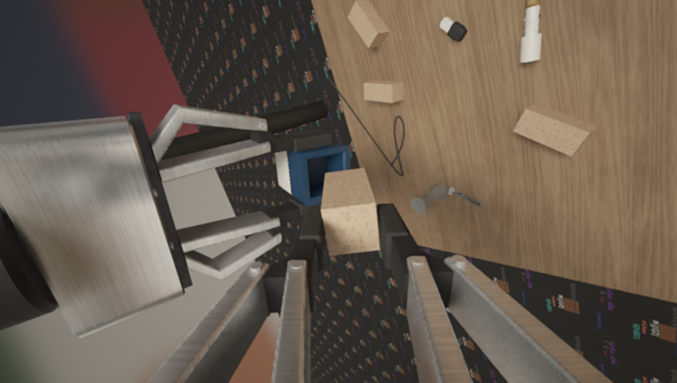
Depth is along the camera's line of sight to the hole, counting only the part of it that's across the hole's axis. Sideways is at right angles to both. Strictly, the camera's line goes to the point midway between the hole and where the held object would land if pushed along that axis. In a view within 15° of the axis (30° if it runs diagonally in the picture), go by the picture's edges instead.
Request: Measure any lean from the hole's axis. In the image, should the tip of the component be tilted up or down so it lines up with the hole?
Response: down

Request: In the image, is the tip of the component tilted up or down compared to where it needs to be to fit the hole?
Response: up

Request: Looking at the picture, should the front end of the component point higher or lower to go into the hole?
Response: lower

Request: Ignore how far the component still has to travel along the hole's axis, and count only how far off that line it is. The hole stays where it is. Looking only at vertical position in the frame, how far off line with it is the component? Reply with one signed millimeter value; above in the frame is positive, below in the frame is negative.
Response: -2 mm

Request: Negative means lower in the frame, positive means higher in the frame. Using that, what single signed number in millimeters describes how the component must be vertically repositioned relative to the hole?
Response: +2 mm

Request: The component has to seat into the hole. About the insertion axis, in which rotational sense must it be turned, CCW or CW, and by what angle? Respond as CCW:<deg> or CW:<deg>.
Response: CW:6

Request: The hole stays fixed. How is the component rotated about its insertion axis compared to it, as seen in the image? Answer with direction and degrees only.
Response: counterclockwise 6 degrees

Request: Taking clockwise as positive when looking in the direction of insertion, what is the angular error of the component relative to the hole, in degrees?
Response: -6°

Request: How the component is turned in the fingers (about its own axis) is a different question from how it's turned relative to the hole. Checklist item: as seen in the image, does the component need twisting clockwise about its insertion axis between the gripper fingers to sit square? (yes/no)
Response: Yes

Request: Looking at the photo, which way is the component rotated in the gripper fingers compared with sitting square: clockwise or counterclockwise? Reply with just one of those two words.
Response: counterclockwise

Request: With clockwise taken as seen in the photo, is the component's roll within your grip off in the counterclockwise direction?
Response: Yes

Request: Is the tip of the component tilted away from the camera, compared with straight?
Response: Yes
